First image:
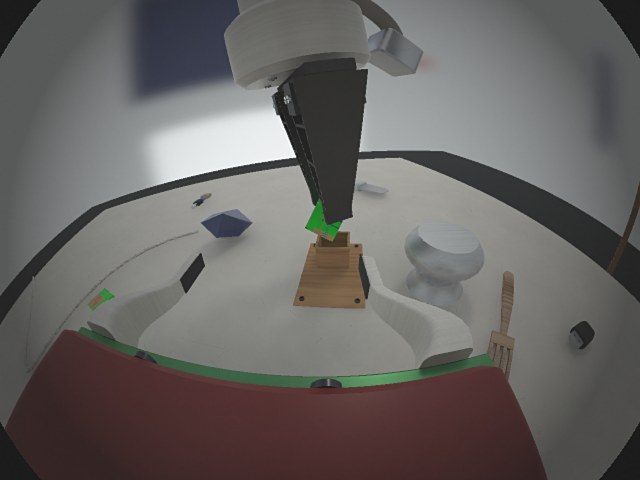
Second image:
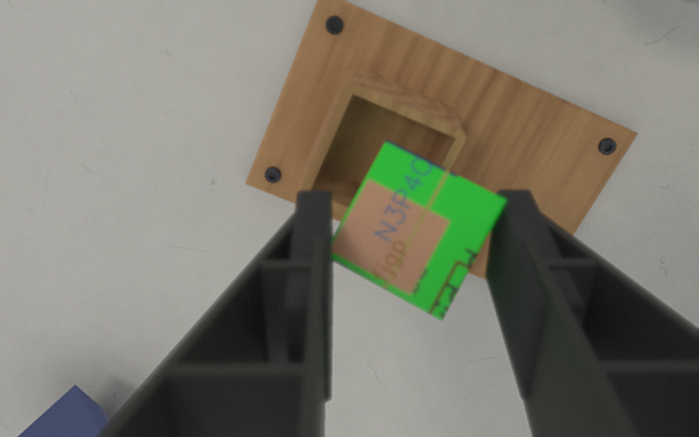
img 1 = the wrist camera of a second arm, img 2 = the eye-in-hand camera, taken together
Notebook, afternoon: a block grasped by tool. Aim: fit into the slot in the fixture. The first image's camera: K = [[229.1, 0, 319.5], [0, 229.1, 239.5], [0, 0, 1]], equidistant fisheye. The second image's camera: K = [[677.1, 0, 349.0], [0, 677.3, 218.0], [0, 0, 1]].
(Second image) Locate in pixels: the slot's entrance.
x=381, y=165
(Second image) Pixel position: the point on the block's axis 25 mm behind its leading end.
x=414, y=231
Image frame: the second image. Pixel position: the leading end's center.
x=419, y=247
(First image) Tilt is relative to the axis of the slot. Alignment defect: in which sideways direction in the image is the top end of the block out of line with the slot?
Right
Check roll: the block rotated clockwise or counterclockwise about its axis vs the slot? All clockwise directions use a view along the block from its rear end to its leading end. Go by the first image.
clockwise
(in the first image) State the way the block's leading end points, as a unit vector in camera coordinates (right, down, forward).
[-0.44, 0.87, 0.22]
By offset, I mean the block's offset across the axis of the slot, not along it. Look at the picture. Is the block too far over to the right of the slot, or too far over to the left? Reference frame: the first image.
left
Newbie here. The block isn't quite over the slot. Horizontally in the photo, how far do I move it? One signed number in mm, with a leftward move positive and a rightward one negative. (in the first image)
-10.1 mm
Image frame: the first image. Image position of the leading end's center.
x=320, y=232
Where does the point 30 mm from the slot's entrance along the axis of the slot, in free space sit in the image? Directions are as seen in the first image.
x=332, y=205
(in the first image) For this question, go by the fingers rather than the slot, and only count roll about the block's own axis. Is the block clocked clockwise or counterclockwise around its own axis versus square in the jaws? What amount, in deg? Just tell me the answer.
clockwise, 29°
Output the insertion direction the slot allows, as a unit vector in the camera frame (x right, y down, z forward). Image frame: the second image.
[0.02, -0.41, 0.91]
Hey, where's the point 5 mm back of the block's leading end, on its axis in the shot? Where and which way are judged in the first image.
x=322, y=226
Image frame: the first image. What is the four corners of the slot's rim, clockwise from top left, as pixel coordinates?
x=320, y=232, x=347, y=232, x=347, y=247, x=317, y=246
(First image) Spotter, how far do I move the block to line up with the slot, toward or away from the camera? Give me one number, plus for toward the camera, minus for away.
-11.0 mm
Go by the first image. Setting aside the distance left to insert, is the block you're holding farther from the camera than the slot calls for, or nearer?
Nearer
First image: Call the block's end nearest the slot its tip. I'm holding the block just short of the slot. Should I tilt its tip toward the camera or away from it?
Away from the camera.
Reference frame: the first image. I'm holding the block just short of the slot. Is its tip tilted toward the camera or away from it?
Toward the camera.
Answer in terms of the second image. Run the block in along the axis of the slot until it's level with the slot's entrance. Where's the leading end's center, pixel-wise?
x=414, y=220
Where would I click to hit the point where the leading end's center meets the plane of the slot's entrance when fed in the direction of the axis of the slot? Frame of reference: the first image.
x=320, y=247
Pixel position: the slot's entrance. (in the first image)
x=333, y=239
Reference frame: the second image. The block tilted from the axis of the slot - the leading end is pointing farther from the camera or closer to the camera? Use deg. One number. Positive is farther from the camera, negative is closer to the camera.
33
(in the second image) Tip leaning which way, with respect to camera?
Away from the camera.
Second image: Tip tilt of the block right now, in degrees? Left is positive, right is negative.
-2°
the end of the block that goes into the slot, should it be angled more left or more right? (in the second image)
left
